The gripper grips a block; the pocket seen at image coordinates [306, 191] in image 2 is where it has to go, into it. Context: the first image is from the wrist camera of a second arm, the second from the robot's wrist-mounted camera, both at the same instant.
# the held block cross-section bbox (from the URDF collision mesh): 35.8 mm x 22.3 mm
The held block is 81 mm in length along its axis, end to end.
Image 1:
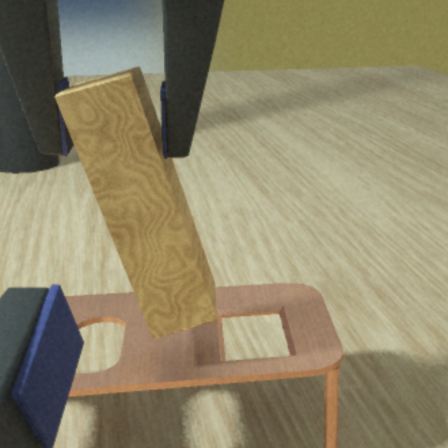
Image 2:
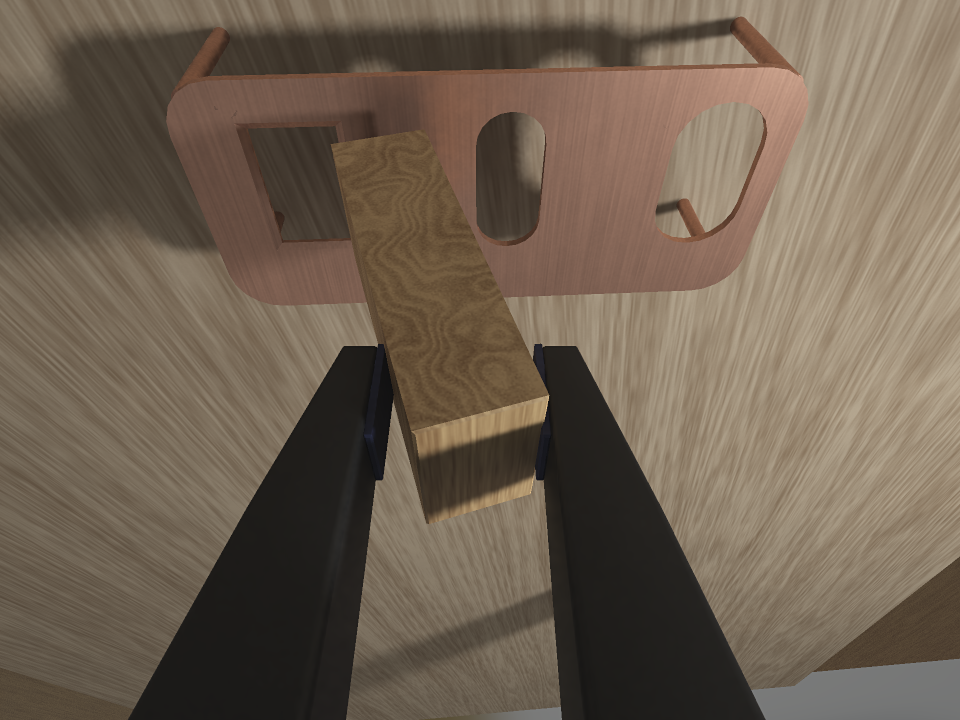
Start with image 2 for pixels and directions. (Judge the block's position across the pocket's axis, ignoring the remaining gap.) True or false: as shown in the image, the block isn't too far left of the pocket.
True

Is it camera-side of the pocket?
Yes.

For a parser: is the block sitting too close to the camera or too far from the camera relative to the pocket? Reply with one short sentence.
It is too close to the camera.

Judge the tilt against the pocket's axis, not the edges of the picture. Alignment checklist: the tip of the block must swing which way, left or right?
right
